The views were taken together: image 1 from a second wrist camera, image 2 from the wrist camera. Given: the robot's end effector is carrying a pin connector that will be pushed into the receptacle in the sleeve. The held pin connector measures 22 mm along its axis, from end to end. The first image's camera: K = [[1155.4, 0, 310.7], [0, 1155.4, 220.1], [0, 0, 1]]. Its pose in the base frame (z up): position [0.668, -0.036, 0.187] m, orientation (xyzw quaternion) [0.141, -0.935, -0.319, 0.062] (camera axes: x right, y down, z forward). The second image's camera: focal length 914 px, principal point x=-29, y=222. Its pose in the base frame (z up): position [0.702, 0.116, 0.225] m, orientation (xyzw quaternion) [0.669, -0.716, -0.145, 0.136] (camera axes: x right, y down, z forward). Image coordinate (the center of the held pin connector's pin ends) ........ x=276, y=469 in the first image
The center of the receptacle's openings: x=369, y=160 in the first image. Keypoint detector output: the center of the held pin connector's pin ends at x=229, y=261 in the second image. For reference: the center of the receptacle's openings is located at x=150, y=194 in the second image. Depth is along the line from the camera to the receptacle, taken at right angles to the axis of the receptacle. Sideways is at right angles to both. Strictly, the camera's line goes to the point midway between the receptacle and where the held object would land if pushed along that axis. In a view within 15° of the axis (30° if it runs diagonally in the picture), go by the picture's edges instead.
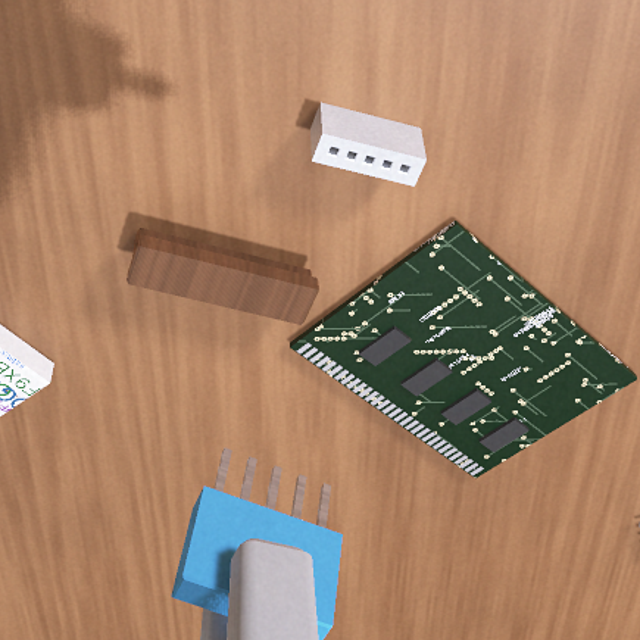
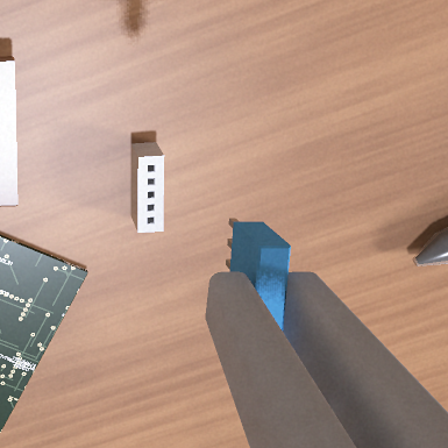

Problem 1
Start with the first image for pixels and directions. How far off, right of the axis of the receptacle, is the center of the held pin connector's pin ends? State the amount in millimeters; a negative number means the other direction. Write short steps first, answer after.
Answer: Leading end at x=276, y=469, receptacle at x=369, y=160
Gap along the axis ≈ 76.6 mm
Pushed straight in, it lands at x=275, y=142
Its miss has a component of 92.4 px left
Scale that way ≈ 5.41 px/mm
Offset = 92.4 / 5.41 = 17.1 mm
So: -17.1
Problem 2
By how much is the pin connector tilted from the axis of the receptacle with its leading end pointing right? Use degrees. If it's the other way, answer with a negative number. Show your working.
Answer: Leading end at x=276, y=469
10 mm back along its center line: x=266, y=529
If it were straight, that would be at x=277, y=532
The difference has a component of 10.6 px left
At about 8.04 px/mm, that's 10.6 / 8.04 = 1.3 mm
Its back end leans asin(1.3 / 10) = 7° that way, so its leading end points right
So: 7
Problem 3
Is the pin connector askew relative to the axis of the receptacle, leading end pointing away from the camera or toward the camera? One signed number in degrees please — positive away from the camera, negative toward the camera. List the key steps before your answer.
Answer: If it were straight, the pin connector would be seen about 50° from end-on
It's seen about 48° from end-on
Its back end leans 50 - 48 = 2° toward the camera, so its leading end points away from the camera
So: 2
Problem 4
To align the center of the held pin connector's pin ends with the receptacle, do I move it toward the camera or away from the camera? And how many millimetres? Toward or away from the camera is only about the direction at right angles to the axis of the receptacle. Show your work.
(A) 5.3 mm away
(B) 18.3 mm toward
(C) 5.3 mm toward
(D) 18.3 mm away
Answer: The first image: leading end at x=276, y=469, receptacle at x=369, y=160
The second image: leading end at x=229, y=261, receptacle at x=150, y=194
Let g be the gap along the axis, d the offset away from the first image's camera, and s the offset to the right in the first image
s ≈ -17.1 mm
In the first image it looks 38.7 mm out along the axis: 0.58 g + 0.82 d + 0.06 s = 38.7
In the second image it looks 6.5 mm across the axis (right is positive): -1.0 d - 0.07 s = 6.5
Solving: g = 76.0 mm, d = -5.3 mm
So: A
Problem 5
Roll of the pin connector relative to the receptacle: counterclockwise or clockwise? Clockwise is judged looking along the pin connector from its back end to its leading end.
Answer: clockwise
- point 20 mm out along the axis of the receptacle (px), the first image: x=376, y=226
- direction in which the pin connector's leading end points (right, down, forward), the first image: [0.11, -0.58, 0.81]
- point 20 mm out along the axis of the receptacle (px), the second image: x=166, y=226
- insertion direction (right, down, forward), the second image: [0.00, -0.39, 0.92]
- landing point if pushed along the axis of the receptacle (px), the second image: x=147, y=126
